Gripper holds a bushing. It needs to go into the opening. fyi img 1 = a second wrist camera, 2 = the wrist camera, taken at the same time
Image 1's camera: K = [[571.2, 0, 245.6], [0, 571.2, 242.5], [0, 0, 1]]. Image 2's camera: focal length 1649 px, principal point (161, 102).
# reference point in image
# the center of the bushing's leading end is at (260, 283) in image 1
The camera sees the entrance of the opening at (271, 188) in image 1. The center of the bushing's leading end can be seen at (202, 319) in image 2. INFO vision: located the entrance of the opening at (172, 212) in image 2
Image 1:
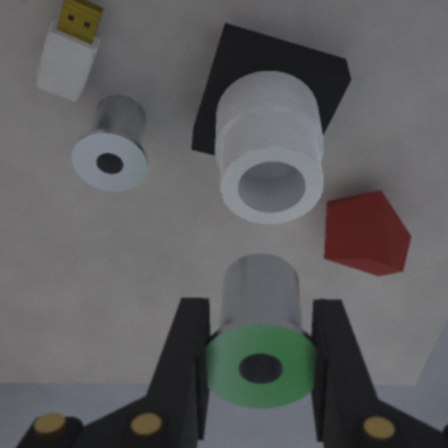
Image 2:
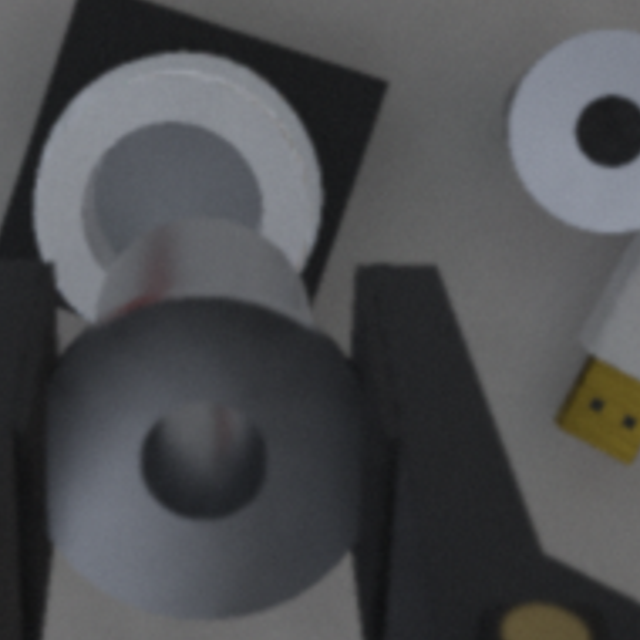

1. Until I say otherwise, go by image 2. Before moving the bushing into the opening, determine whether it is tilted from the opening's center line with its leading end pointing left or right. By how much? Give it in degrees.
Left, 1.6 degrees
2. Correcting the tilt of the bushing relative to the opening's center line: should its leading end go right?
Yes
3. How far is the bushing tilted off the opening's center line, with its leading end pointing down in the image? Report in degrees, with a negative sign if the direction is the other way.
-11.6
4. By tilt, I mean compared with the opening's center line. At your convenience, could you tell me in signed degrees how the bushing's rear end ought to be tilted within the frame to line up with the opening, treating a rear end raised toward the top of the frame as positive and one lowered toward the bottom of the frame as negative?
+11.6°
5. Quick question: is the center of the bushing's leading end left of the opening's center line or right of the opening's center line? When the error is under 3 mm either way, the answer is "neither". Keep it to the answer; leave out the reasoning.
Right
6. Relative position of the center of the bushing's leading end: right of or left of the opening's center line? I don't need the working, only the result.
Right
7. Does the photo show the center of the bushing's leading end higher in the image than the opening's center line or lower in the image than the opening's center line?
Lower
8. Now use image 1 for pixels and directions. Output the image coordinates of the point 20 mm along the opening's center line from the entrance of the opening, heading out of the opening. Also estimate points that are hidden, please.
(274, 233)
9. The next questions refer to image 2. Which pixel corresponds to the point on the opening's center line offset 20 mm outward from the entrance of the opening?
(163, 233)
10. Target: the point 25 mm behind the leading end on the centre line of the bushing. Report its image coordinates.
(203, 439)
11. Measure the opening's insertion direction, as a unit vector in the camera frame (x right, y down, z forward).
[0.05, -0.04, 1.00]
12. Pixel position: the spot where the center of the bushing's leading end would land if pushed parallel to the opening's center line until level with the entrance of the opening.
(211, 256)
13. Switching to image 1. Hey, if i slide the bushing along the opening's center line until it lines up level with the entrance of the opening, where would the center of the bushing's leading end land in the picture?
(256, 175)
